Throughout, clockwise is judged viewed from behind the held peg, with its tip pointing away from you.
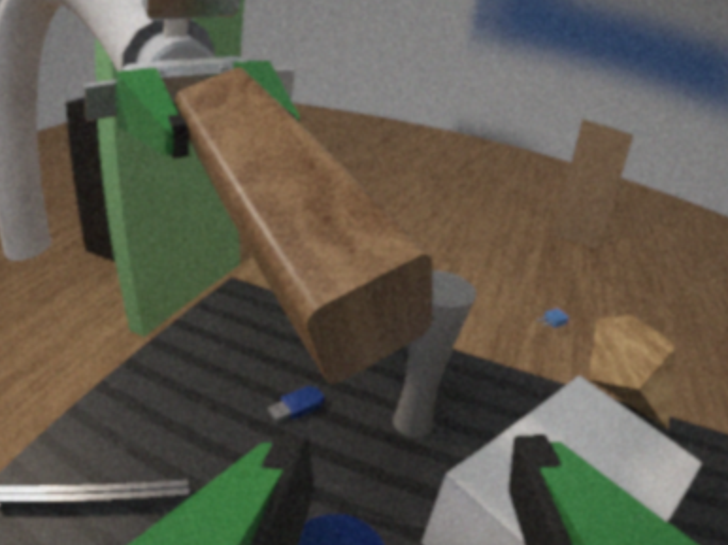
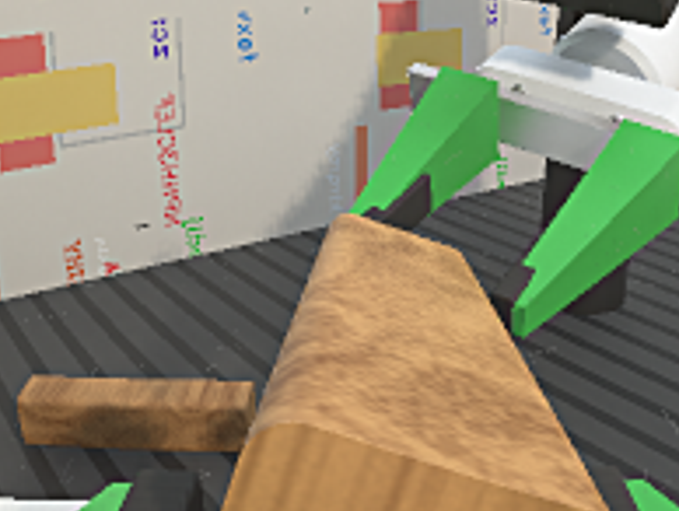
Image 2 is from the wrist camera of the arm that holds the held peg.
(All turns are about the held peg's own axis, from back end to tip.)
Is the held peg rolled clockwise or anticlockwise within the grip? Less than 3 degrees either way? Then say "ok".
Clockwise
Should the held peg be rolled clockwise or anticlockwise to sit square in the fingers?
Anticlockwise
